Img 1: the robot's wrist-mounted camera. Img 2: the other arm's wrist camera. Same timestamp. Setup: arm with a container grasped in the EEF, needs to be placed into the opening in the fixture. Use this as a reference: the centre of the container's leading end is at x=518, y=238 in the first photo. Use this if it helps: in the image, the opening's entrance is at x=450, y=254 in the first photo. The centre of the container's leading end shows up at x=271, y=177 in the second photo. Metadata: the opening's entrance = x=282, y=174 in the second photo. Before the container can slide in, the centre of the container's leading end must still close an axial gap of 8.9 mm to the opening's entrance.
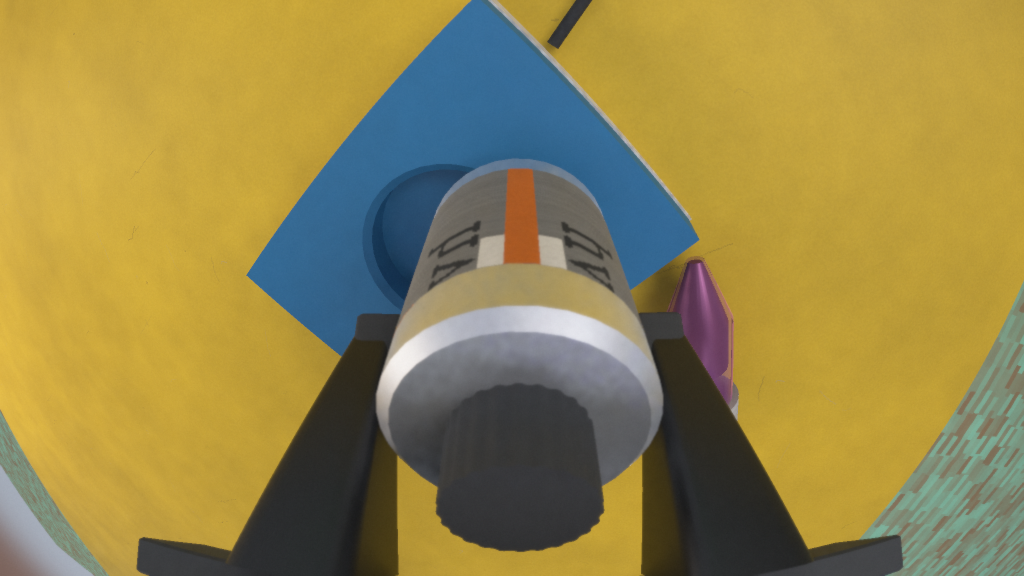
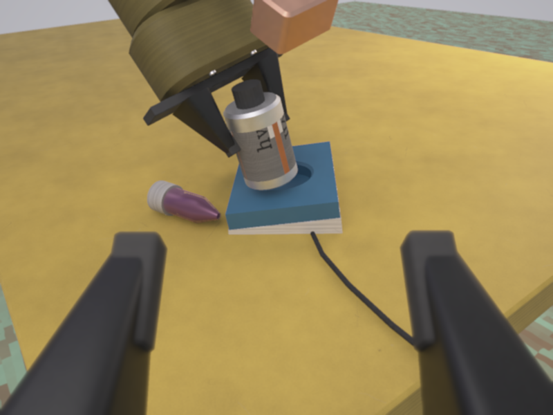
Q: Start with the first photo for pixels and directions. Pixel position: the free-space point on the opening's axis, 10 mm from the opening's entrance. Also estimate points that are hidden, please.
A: x=441, y=274
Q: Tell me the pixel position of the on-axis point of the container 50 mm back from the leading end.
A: x=519, y=402
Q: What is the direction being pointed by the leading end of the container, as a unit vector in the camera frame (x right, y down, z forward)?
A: [0.01, -0.53, 0.84]
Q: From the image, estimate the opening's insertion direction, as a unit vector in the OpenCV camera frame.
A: [0.10, -0.52, 0.85]
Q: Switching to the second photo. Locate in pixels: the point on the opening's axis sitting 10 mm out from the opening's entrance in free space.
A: x=280, y=162
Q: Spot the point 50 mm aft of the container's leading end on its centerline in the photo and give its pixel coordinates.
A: x=253, y=112
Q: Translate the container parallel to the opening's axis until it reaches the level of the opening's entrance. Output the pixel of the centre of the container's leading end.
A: x=273, y=188
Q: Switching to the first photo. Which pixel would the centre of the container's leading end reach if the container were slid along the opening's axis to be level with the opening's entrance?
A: x=522, y=222
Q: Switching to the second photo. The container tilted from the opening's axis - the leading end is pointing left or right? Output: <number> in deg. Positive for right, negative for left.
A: 5
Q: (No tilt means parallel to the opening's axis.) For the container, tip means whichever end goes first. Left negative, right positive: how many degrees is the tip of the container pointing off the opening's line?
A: 5°
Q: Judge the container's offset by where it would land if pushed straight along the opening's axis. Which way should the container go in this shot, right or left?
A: It should go right.
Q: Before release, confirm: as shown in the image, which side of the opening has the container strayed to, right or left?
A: Left
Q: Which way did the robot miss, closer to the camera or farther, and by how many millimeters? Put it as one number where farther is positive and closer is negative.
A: -18.5 mm
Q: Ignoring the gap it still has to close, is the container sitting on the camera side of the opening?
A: Yes
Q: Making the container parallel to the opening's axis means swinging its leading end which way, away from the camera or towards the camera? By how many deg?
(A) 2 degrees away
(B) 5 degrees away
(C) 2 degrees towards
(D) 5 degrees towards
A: C
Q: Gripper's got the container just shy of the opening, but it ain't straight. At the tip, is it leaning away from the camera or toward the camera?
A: Away
